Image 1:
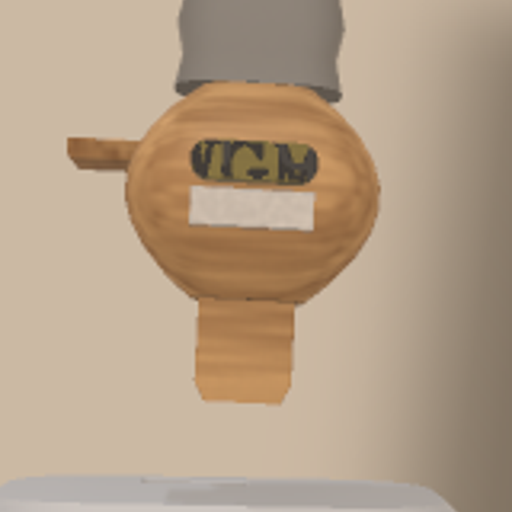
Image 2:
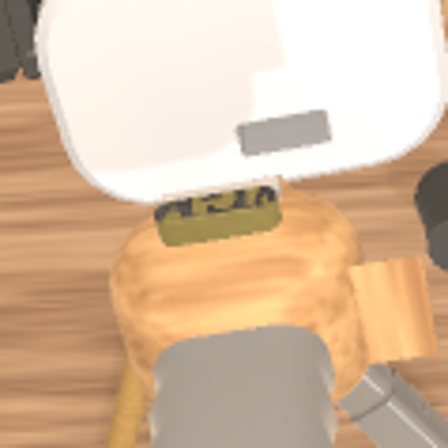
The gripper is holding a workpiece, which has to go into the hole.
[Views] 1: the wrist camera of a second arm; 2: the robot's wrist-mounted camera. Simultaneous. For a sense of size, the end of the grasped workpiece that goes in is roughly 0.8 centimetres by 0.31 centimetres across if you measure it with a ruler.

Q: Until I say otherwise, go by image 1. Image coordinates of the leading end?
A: (241, 402)

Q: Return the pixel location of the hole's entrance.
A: (194, 481)

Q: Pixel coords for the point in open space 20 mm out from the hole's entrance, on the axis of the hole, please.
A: (199, 237)

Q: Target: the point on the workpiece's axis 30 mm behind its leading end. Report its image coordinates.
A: (260, 42)

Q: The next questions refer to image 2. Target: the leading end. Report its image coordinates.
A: (247, 192)

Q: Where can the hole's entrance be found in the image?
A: (283, 135)

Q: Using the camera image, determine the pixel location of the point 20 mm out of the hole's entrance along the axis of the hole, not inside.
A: (291, 258)

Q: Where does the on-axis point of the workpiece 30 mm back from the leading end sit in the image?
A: (243, 413)

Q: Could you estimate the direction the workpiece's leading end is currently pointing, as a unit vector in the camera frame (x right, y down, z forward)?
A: [-0.01, -0.63, 0.78]

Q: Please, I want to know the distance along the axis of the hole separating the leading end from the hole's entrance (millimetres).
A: 6.5 mm

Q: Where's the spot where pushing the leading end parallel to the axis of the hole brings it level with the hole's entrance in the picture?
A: (246, 154)

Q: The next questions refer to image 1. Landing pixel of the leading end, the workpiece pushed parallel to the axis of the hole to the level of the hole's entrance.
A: (240, 480)

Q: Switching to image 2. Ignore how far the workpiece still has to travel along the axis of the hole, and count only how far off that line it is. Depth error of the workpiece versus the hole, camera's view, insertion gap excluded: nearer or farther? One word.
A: farther

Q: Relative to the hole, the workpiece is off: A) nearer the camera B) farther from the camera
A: B

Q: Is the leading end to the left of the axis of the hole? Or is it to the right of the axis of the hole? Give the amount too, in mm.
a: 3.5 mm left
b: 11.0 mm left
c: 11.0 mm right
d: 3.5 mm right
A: a

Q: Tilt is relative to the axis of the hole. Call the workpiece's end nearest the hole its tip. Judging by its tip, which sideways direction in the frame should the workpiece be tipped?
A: Left

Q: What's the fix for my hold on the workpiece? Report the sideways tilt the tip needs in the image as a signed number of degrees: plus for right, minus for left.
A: -2°

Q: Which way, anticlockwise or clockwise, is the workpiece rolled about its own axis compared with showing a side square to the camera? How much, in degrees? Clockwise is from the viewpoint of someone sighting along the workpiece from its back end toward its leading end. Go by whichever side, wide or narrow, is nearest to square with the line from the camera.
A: anticlockwise, 13 degrees

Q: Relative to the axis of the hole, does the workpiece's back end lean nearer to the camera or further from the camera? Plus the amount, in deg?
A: further, 1 degree

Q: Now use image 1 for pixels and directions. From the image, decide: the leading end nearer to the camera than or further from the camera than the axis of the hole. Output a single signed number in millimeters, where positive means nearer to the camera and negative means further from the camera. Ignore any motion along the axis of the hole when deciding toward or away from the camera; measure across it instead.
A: -1.2
